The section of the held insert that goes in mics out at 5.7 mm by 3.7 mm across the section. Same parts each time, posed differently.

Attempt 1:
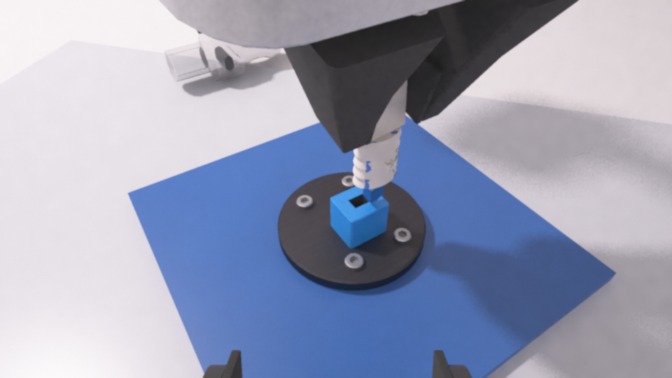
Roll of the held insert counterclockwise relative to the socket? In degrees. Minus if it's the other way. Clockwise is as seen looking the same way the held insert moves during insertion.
6

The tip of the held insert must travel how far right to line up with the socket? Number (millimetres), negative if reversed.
-4.3

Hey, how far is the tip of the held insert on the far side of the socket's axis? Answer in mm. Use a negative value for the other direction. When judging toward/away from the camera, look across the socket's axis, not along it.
-0.7

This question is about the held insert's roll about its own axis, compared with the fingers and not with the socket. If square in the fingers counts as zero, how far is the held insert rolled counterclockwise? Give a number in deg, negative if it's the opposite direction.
6

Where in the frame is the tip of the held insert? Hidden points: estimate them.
(372, 200)

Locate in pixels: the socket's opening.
(359, 200)

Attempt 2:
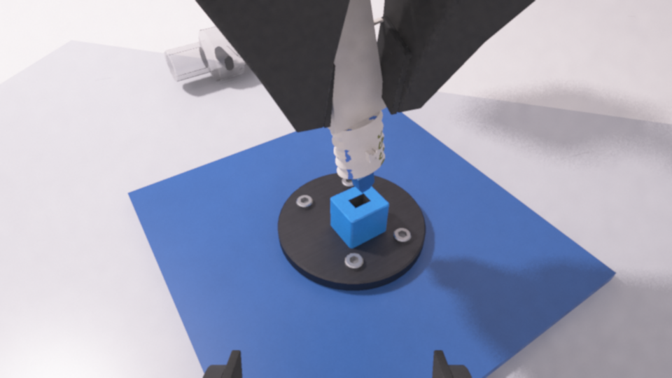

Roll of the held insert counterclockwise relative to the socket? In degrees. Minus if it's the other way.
2

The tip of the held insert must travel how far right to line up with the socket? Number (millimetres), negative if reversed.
-1.2

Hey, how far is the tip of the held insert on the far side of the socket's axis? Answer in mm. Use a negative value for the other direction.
-4.5

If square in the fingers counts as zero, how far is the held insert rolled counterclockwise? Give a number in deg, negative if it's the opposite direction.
16

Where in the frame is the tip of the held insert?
(364, 189)

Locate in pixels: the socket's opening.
(359, 200)

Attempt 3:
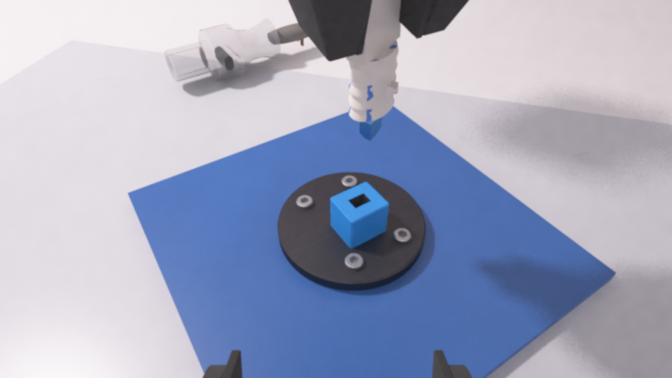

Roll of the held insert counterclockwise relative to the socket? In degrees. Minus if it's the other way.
21

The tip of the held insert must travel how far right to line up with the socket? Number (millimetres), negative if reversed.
-2.0

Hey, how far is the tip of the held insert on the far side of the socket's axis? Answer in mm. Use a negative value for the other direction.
-0.7

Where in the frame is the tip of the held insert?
(370, 137)

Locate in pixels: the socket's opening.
(359, 200)

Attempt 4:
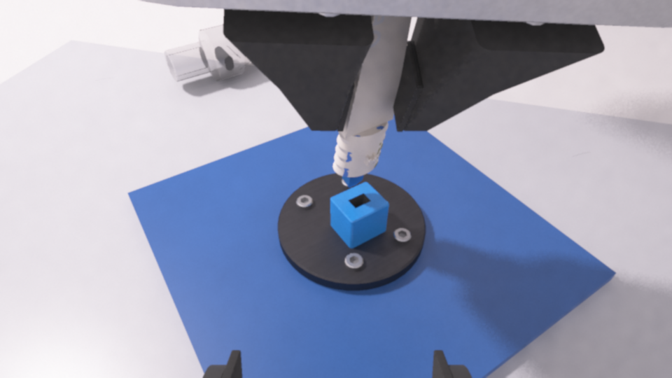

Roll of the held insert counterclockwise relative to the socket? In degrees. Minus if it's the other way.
0

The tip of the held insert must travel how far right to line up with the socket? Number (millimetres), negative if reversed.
3.0

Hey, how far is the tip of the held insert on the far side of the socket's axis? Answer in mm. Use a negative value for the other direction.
2.7

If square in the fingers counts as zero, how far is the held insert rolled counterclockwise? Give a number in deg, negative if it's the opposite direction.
27

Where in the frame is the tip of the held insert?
(351, 184)

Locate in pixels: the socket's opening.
(359, 200)

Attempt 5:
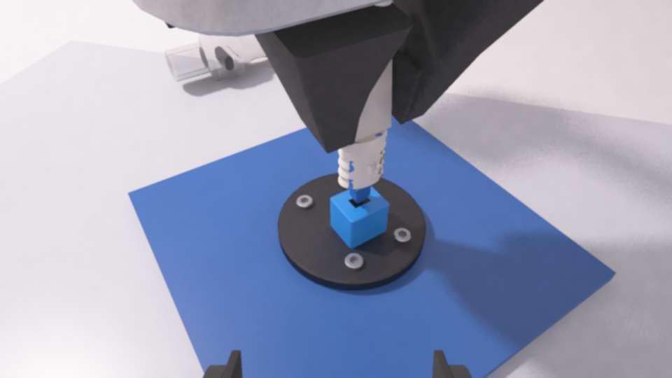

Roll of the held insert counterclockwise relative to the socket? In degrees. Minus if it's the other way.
0

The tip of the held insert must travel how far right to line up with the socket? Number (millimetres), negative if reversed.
0.0

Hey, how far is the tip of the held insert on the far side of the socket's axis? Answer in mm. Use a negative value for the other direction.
0.0

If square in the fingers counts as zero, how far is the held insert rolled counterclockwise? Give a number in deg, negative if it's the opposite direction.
0

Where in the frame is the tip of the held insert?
(359, 200)

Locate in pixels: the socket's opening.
(359, 200)

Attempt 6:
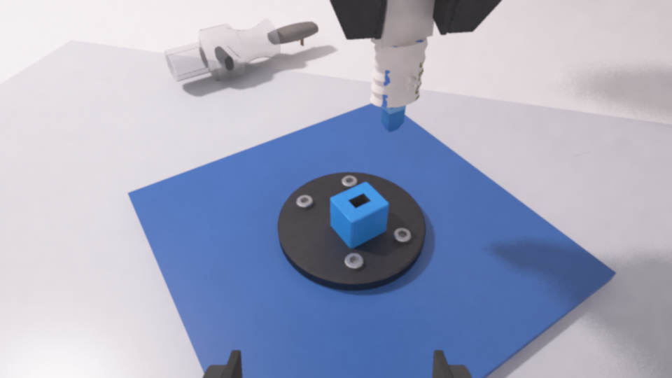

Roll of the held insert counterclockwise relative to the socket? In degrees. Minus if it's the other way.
-2

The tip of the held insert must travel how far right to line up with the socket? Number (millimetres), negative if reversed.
-8.3

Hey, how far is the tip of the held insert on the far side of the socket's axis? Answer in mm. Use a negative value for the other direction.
6.4

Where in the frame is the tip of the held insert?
(391, 129)

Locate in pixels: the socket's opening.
(359, 200)

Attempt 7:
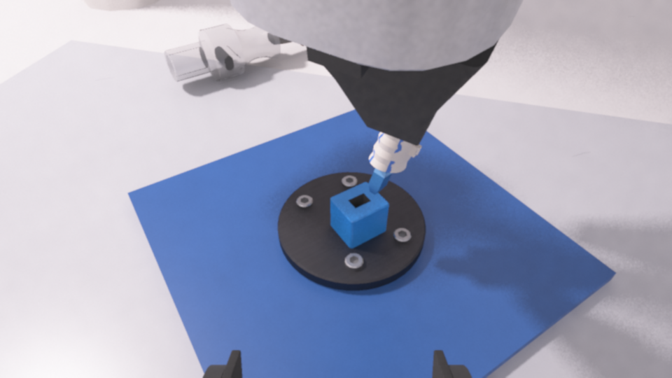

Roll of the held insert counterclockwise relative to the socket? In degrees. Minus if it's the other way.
22

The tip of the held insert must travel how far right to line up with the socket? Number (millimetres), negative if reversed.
-4.5

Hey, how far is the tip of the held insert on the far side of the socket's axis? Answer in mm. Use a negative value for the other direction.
-5.2

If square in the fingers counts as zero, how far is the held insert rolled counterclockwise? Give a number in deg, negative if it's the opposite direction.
-11

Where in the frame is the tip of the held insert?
(374, 191)

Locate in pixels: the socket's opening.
(359, 200)

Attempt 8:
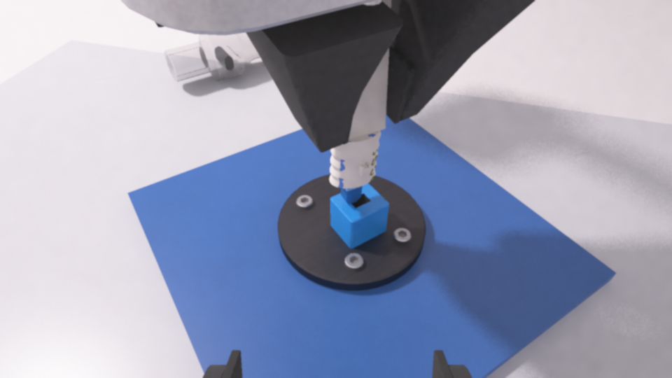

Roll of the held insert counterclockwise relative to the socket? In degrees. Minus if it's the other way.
-4

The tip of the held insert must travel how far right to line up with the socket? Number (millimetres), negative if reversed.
3.1

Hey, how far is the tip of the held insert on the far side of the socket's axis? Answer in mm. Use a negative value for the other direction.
-0.8

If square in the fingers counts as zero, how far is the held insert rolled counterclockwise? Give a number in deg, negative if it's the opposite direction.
-4

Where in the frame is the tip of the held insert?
(350, 201)

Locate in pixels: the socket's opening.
(359, 200)
